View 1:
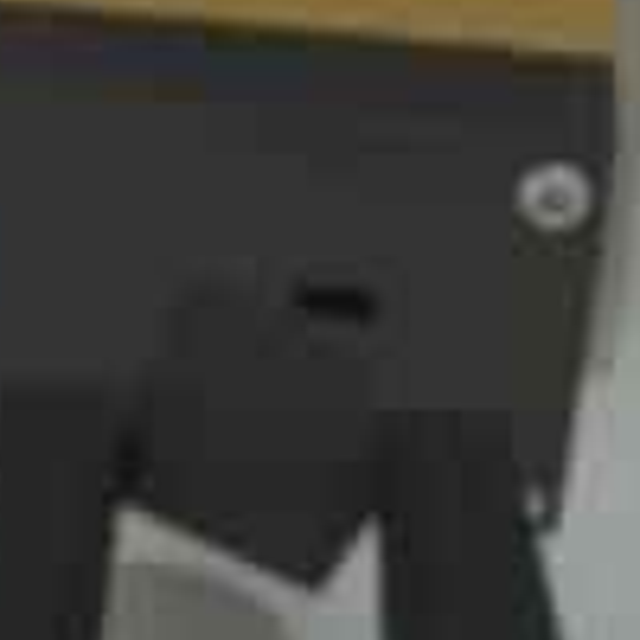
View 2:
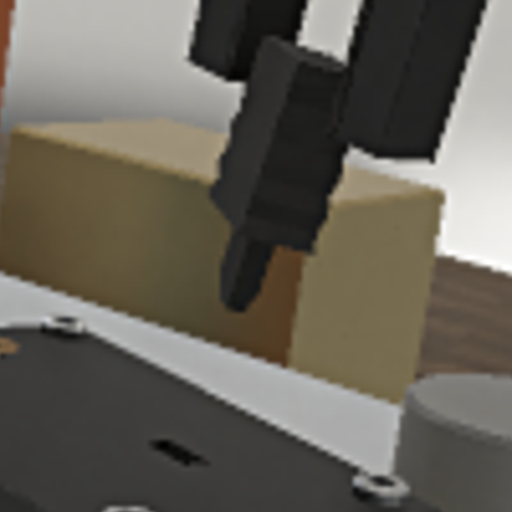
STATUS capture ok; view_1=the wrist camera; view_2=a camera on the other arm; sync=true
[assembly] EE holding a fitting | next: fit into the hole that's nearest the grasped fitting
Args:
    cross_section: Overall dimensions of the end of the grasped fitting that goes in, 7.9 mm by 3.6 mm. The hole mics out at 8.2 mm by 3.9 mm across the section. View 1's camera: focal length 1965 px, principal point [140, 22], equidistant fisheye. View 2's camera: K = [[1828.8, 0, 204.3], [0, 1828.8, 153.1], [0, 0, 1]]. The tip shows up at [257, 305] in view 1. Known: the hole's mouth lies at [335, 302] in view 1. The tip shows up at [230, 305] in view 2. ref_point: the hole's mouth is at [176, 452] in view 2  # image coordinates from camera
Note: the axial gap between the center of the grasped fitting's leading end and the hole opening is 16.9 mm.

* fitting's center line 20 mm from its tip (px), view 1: [253, 415]
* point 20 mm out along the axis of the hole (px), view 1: [311, 422]
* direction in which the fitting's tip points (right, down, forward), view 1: [0.07, -0.32, 0.94]
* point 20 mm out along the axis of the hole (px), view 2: [200, 297]
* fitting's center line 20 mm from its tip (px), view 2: [280, 160]
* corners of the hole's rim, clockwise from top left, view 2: [144, 442], [169, 440], [209, 462], [184, 465]
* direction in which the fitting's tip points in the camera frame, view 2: [-0.32, 0.93, 0.17]
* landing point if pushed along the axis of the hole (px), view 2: [211, 430]
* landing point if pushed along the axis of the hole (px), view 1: [282, 210]
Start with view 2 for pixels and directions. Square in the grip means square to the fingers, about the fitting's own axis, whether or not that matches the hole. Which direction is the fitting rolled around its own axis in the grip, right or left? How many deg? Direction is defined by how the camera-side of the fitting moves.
25° left
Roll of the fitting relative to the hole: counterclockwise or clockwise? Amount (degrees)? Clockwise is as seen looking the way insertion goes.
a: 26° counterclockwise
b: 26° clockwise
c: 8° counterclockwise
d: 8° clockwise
b
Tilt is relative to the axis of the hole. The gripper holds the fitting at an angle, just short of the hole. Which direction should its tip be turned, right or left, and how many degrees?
Right, 10 degrees
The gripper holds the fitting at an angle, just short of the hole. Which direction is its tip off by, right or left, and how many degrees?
Left, 10 degrees
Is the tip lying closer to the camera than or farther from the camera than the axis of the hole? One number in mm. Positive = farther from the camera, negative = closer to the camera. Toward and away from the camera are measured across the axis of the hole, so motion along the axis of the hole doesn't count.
11.1
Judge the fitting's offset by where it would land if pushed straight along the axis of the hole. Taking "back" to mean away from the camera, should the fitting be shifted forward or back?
forward
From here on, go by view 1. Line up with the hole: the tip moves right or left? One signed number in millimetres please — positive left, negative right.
-7.2
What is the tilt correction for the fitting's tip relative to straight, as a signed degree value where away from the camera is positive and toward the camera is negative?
-8°
